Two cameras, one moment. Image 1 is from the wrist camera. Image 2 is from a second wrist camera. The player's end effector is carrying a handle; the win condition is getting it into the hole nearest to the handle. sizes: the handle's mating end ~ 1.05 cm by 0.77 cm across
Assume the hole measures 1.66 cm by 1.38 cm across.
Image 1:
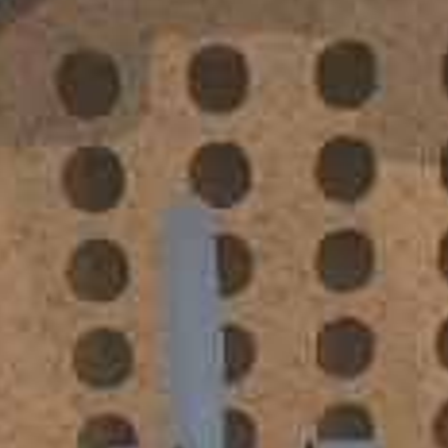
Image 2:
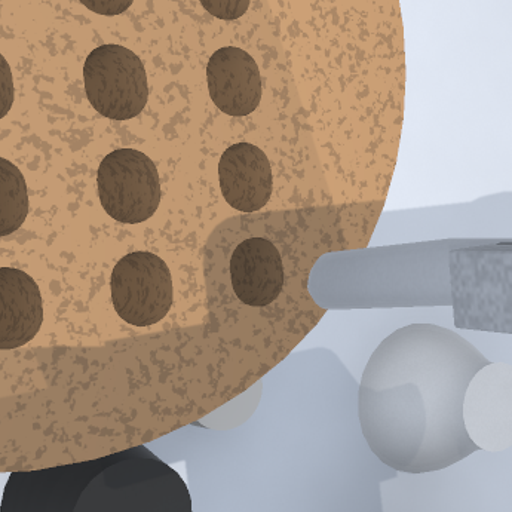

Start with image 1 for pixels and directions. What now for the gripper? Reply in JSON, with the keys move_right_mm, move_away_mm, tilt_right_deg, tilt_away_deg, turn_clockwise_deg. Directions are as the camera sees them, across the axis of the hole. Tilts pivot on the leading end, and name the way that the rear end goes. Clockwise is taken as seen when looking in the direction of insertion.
{"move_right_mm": 7.2, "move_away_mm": -0.2, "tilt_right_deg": -2, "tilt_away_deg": -2, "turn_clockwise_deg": -20}
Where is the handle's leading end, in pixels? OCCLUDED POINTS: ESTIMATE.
(184, 210)
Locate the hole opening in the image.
(217, 79)
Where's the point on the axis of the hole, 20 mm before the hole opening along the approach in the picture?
(220, 114)
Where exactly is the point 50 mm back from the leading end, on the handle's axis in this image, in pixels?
(195, 396)
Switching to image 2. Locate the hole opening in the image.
(142, 288)
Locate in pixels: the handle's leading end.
(319, 281)
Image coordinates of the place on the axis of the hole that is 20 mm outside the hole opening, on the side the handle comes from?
(182, 288)
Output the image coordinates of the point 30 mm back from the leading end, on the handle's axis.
(413, 274)
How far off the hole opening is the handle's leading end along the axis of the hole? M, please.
0.0608 m
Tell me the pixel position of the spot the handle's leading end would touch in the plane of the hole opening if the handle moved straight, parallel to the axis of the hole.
(173, 283)
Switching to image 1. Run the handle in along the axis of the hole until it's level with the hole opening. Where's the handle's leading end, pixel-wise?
(185, 81)
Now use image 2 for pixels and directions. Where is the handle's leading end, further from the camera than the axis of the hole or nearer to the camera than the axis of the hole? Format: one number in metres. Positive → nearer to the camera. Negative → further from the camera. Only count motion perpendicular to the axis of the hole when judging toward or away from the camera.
-0.0071
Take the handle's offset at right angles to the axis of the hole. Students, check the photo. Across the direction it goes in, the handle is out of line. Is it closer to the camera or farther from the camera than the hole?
Farther
